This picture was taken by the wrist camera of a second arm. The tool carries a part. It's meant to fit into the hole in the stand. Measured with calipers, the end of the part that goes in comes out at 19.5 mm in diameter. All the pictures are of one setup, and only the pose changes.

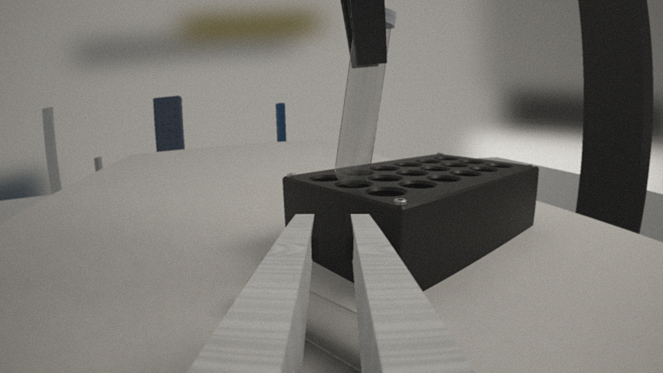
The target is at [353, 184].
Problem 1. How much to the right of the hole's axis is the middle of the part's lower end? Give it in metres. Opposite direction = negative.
-0.0021

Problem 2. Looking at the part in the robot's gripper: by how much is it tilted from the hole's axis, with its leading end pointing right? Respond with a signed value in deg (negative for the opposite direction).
-9

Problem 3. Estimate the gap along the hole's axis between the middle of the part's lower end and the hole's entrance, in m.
0.0022 m

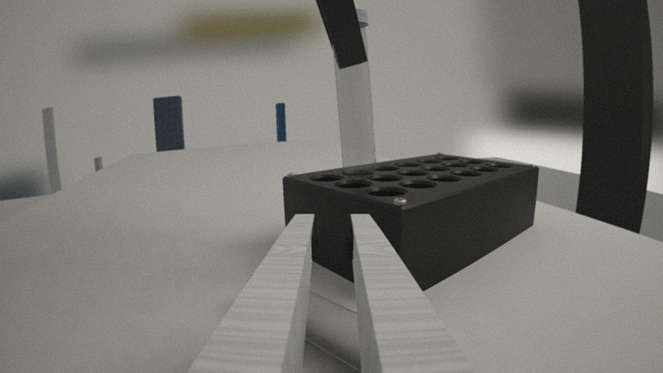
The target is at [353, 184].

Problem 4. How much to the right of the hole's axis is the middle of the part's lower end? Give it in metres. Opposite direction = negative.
+0.0041

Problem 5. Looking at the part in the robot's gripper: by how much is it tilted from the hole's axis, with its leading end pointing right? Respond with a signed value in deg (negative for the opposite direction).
+3

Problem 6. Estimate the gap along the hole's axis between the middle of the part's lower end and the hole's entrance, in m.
0.0030 m

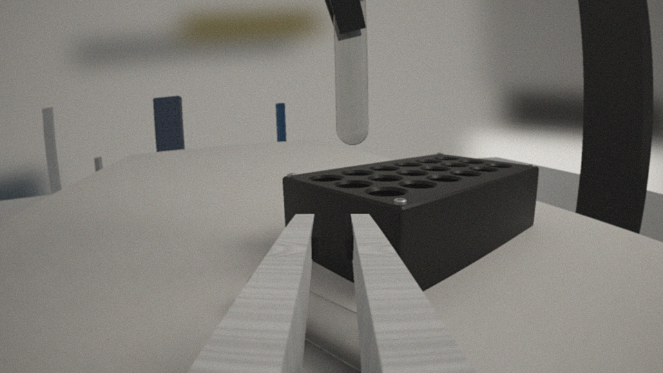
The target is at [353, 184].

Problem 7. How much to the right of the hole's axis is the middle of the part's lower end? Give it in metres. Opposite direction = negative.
-0.0002

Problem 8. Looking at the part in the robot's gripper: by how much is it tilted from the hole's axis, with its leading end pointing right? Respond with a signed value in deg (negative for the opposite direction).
0

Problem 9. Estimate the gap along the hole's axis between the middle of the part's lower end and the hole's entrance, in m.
0.0231 m

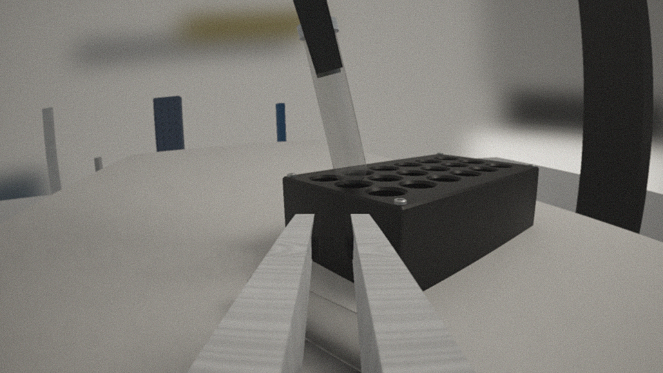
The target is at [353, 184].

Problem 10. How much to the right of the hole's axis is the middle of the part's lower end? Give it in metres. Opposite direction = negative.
+0.0001

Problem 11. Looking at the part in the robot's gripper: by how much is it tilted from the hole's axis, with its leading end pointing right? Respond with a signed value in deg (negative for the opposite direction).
+11

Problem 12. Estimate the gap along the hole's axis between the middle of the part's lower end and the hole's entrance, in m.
0.0005 m

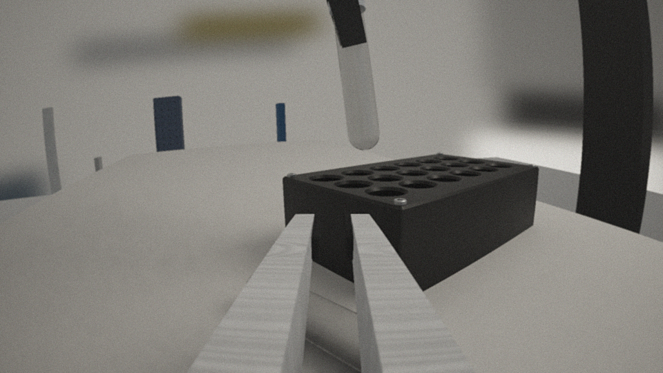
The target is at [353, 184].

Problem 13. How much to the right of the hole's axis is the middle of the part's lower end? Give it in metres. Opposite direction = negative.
+0.0075

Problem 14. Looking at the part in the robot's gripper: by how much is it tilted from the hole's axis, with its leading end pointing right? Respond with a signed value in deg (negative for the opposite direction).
+6

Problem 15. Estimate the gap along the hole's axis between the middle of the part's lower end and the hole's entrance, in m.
0.0197 m

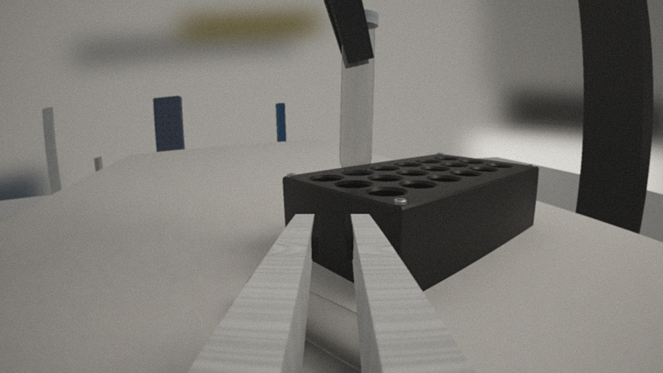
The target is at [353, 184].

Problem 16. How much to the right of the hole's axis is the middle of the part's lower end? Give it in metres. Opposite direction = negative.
+0.0008

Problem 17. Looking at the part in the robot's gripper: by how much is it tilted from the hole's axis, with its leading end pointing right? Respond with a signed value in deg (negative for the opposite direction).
-3

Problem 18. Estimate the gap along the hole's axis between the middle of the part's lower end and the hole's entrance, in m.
0.0054 m

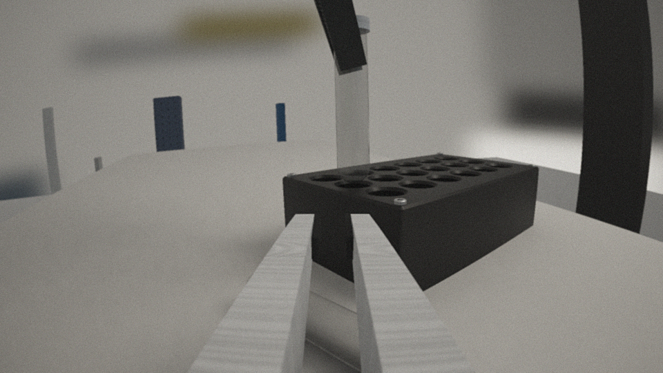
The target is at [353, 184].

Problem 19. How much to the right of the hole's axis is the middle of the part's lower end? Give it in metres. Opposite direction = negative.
0.0000

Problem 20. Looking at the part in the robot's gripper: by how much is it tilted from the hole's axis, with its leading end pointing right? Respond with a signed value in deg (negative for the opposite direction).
0

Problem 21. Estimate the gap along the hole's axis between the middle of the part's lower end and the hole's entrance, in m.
0.0009 m

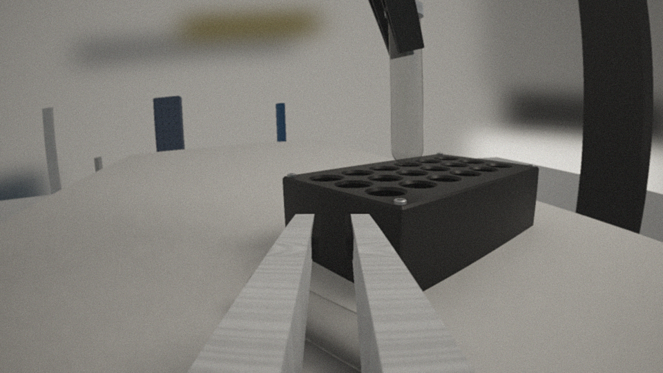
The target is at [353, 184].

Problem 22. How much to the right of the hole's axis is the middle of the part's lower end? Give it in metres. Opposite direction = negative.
+0.0323

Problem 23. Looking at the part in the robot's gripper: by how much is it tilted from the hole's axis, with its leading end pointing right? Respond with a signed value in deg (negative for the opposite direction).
0

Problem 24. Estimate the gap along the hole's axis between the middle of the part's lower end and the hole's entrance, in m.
0.0110 m
